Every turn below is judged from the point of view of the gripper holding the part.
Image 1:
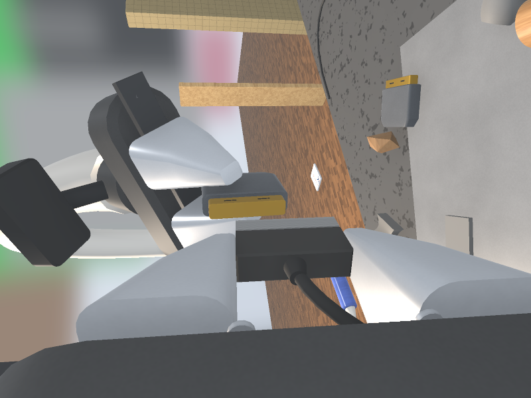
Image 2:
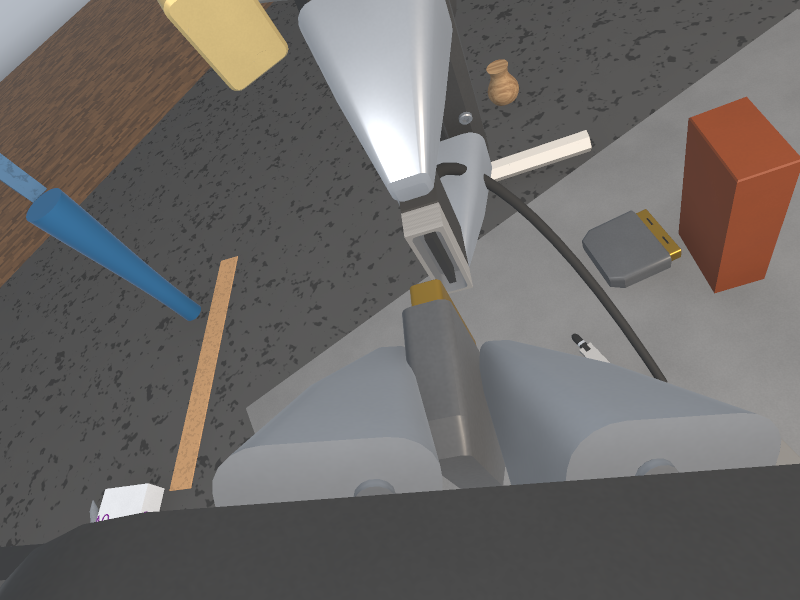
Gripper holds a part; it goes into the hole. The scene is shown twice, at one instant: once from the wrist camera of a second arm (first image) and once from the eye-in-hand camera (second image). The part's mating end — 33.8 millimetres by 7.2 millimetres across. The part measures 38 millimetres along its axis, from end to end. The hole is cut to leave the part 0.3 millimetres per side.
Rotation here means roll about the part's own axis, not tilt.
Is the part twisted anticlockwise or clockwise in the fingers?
Anticlockwise
